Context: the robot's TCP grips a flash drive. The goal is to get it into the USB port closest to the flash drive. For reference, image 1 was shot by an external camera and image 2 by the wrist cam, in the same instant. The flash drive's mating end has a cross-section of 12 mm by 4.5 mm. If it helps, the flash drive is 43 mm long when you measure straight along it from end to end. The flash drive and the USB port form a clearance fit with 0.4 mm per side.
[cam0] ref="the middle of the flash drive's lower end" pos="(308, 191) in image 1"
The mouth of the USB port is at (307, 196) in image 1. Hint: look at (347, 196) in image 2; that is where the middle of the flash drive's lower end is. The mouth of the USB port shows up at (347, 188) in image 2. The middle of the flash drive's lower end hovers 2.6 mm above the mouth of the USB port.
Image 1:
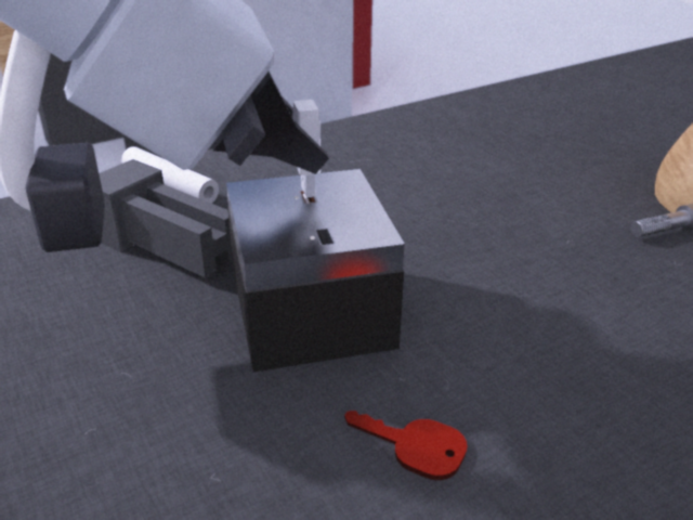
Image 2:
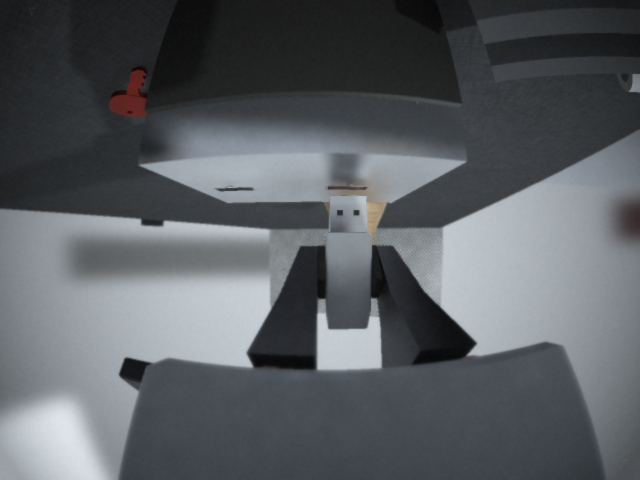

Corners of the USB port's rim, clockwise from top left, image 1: (300, 191), (310, 190), (316, 202), (305, 203)
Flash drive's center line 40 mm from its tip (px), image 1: (305, 111)
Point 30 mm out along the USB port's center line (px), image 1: (306, 137)
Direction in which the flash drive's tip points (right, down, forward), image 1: [0.00, 0.84, 0.55]
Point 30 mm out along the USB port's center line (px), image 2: (347, 280)
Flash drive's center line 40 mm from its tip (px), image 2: (347, 317)
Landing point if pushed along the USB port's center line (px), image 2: (347, 188)
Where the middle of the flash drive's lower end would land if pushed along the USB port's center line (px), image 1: (308, 196)
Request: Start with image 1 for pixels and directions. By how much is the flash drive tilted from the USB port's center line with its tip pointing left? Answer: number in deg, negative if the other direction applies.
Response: 0
